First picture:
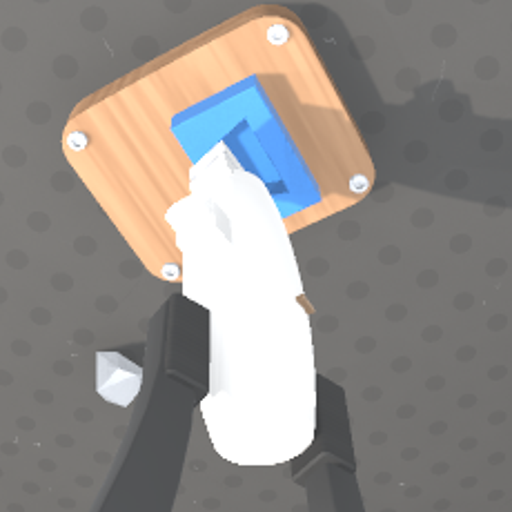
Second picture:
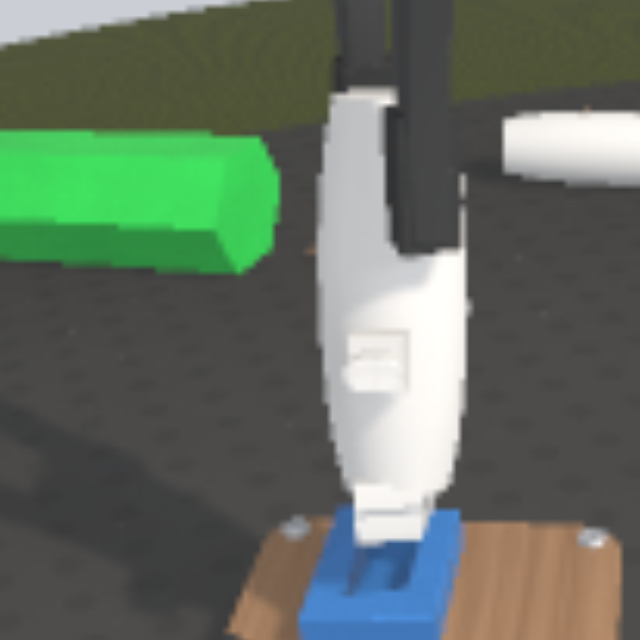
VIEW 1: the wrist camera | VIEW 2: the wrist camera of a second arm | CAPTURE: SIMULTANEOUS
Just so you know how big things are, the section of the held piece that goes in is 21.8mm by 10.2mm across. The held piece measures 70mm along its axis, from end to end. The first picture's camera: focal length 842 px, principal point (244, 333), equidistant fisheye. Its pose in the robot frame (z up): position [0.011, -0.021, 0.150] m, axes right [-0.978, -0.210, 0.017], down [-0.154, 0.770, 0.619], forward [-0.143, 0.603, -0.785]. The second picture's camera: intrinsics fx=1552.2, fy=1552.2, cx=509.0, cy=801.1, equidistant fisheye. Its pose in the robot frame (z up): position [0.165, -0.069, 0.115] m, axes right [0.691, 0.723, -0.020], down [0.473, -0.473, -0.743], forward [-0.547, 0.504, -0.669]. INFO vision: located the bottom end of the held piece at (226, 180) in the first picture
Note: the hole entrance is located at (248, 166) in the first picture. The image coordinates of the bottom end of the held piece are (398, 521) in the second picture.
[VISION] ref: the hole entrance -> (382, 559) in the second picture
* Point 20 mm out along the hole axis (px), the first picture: (249, 207)
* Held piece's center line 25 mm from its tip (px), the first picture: (237, 256)
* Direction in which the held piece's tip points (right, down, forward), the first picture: [-0.11, -0.74, 0.66]
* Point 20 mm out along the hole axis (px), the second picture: (374, 456)
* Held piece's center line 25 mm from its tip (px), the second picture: (394, 374)
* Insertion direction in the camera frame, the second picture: [0.02, 0.74, 0.67]
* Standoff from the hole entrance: 9.8 mm
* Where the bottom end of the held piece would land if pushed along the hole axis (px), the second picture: (402, 571)
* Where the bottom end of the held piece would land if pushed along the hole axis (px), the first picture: (226, 161)
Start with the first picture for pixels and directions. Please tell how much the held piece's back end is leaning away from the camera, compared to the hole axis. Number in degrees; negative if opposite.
10.1
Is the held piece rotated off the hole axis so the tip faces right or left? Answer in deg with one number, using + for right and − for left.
-5.0
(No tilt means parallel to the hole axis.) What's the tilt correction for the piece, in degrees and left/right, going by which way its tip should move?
5.0° right
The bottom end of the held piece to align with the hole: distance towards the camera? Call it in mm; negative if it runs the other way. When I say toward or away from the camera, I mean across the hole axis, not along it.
-1.3
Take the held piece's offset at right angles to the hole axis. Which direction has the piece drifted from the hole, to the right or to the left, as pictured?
It has drifted to the left.
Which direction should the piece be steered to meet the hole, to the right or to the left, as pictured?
It should be steered to the right.
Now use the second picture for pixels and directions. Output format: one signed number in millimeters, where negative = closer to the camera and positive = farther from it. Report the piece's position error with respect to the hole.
-4.2
